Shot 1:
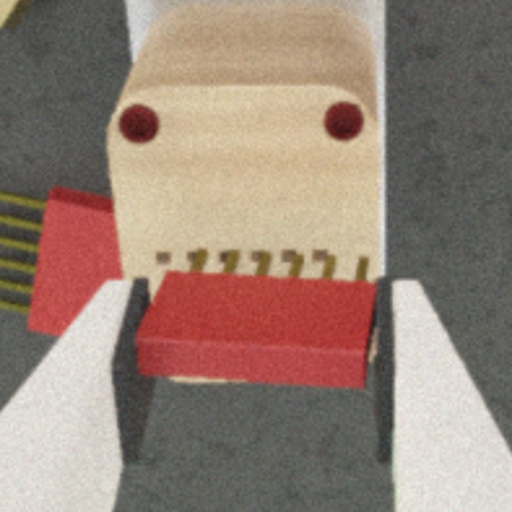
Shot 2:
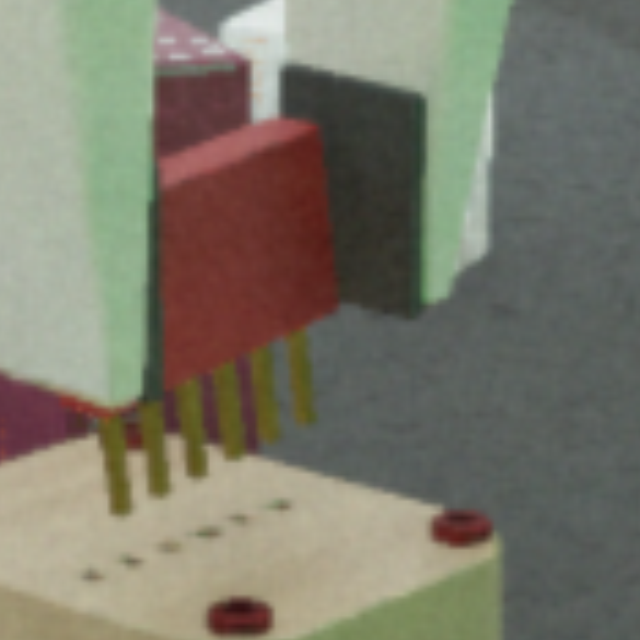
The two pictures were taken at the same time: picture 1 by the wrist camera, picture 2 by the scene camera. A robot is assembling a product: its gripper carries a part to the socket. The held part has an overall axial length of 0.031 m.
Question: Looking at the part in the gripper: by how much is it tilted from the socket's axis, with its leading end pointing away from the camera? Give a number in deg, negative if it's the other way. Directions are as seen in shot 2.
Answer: 4

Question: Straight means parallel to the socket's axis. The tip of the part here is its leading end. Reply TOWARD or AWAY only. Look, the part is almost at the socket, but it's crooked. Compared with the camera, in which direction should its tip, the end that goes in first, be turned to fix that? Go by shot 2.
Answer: TOWARD

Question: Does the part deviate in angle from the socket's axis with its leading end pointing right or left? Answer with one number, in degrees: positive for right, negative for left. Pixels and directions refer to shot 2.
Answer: 5

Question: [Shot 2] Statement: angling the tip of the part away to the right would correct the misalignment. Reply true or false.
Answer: false

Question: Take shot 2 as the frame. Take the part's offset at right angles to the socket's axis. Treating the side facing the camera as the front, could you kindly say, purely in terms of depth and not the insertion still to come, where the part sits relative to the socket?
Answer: Behind it

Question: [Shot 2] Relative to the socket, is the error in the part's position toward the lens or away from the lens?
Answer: Away from the lens

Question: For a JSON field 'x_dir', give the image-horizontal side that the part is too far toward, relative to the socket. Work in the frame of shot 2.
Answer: right

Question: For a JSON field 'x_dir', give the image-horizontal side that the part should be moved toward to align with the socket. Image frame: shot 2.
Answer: left
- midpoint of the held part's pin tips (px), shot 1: (283, 256)
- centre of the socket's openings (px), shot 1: (241, 257)
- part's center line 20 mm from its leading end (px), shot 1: (262, 323)
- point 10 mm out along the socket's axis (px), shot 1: (237, 289)
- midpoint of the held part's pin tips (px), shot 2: (216, 467)
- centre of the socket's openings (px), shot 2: (189, 539)
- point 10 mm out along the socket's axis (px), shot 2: (186, 439)
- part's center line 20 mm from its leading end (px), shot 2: (193, 272)
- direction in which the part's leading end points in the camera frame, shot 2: [0.03, 0.89, 0.45]
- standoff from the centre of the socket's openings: 4.8 mm
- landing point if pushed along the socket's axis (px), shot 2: (217, 513)
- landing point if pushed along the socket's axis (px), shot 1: (284, 241)

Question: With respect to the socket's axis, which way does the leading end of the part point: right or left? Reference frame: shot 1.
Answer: right

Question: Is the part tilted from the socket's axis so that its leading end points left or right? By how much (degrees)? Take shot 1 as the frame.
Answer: 6 deg right
